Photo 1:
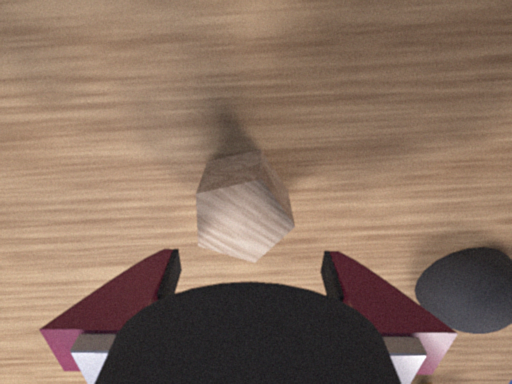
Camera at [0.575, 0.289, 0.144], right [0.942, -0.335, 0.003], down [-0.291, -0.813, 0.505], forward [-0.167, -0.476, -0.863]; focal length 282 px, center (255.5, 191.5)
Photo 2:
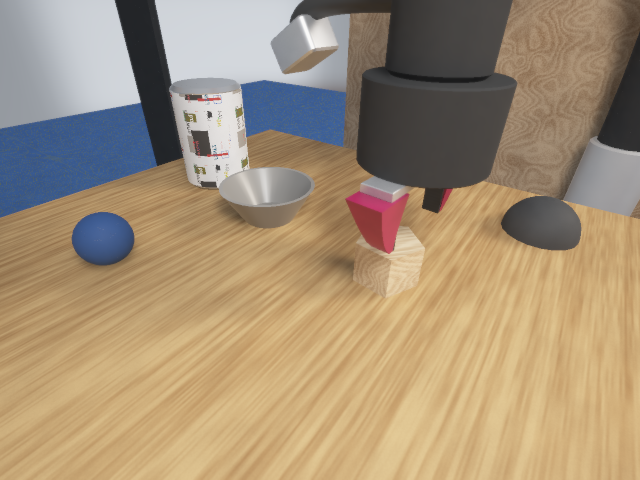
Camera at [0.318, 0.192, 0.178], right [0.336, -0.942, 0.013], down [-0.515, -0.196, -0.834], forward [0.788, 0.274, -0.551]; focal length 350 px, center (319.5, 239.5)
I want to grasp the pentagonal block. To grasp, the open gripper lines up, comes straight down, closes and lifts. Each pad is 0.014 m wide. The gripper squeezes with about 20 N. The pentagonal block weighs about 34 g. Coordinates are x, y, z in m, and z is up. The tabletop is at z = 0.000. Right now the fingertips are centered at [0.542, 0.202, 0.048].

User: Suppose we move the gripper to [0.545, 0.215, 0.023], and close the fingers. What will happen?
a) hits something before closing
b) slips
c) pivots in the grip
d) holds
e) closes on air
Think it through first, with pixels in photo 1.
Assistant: Open fingertips: [185, 204] and [312, 206]
Their height above the table: 0.023 m
Way in: clear.
The fingers overlap it by 0.012 m from their tips.
Width at the pads: 0.047 m
Once gripped, the pads press on it head-on.
Weight: about 34 g
Center of mass: [242, 204], 0.003 m horizontally from the middle of where it's gripped
The pads can hold that.
Answer: d

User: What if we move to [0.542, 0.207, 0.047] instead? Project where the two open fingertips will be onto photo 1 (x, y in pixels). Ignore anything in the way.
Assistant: [176, 251] and [319, 252]

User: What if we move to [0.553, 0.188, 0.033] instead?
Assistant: [219, 254] and [343, 255]

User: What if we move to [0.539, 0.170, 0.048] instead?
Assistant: [204, 303] and [330, 305]

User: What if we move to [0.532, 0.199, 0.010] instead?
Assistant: [183, 221] and [293, 222]

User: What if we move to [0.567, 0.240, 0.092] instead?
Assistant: [158, 256] and [423, 259]

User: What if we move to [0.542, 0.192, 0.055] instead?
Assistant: [187, 286] and [330, 287]

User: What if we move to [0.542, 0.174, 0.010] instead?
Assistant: [215, 247] and [319, 248]

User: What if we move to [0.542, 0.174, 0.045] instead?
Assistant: [207, 293] and [332, 295]
